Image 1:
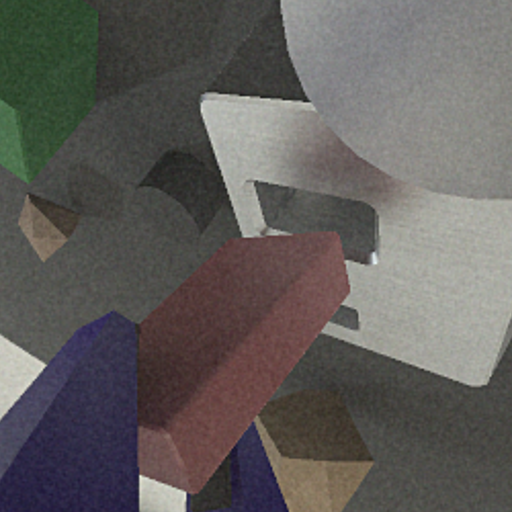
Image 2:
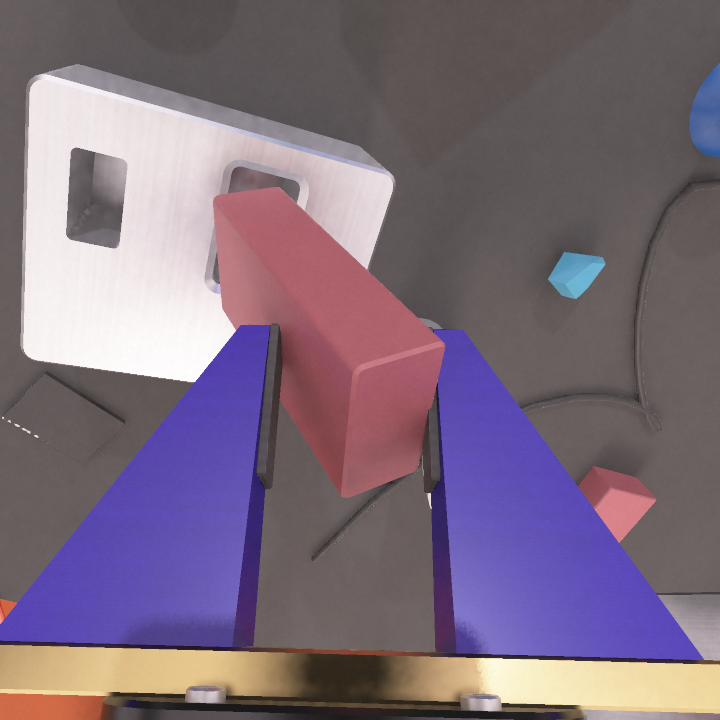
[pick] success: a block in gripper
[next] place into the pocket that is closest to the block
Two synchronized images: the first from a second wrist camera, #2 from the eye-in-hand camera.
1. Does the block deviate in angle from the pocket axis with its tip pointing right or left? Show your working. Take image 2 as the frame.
Tip at [250, 251]
50 mm back along its center line: [351, 377]
If it were straight, that would be at [265, 356]
The difference has a component of 84.8 px right
At about 5.86 px/mm, that's 84.8 / 5.86 = 14.5 mm
Its rear end leans asin(14.5 / 50) = 17° that way, so its tip points left
Answer: Left

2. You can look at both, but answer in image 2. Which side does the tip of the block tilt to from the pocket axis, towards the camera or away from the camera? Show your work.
Tip at [250, 251]
50 mm back along its center line: [351, 377]
If it were straight, that would be at [265, 356]
The difference has a component of 43.3 px away from the camera
At about 4.99 px/mm, that's 43.3 / 4.99 = 8.7 mm
Its rear end leans asin(8.7 / 50) = 10° that way, so its tip points towards the camera
Answer: Towards

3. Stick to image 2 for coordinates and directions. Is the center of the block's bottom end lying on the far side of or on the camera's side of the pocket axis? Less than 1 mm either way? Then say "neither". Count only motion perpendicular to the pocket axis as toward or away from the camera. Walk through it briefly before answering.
Image 2: tip at [250, 251], pocket at [255, 236]
Image 1: tip at [286, 264], pocket at [309, 222]
Let g be the gap along the axis, d the offset away from image 2's camera, and s the offset to the right in image 2
s ≈ -1.8 mm
In image 2 it looks 3.3 mm out along the axis: 0.31 g + 0.95 d + 0.02 s = 3.3
In image 1 it looks 10.7 mm out along the axis: 0.83 g - 0.43 d - 0.36 s = 10.7
Solving: g = 11.9 mm, d = -0.4 mm
Answer: neither

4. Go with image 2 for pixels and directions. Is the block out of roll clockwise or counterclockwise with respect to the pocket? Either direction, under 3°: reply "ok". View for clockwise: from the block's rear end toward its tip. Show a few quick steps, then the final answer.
Across its tip, its midline runs from [219, 257] to [280, 246]
Matched to the pocket, that would run from [220, 249] to [279, 254]
So it's rolled about 16° counterclockwise
Answer: Counterclockwise

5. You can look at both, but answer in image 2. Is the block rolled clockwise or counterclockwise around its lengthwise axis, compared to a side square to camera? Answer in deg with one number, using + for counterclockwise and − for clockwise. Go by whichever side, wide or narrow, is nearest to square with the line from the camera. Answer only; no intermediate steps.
-32

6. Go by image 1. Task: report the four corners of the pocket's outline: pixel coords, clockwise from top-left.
[248, 184], [369, 209], [371, 261], [262, 232]

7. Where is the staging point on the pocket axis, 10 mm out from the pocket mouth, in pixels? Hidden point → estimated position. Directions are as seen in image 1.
[288, 253]

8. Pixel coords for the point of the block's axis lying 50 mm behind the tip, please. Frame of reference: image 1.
[165, 398]

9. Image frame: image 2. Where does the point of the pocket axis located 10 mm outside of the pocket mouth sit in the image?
[257, 249]

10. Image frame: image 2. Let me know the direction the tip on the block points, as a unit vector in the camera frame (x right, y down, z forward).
[-0.47, -0.59, 0.66]

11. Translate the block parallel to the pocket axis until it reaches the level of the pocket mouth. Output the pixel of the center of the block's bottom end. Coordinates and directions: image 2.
[248, 235]

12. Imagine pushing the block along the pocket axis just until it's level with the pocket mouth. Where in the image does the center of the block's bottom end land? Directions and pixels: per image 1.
[311, 228]
